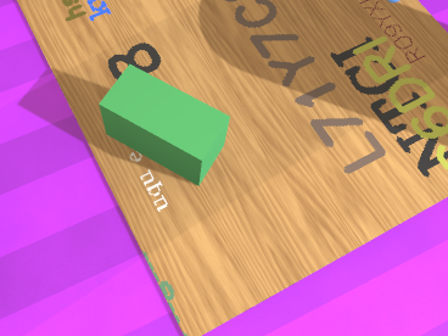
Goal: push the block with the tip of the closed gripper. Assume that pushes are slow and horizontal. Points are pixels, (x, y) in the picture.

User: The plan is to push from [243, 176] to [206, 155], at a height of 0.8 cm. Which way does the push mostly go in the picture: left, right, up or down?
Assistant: left

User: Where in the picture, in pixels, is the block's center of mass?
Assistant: [164, 125]

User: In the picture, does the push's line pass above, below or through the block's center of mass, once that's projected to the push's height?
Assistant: Through it

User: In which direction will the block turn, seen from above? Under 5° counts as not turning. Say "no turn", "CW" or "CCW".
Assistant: no turn
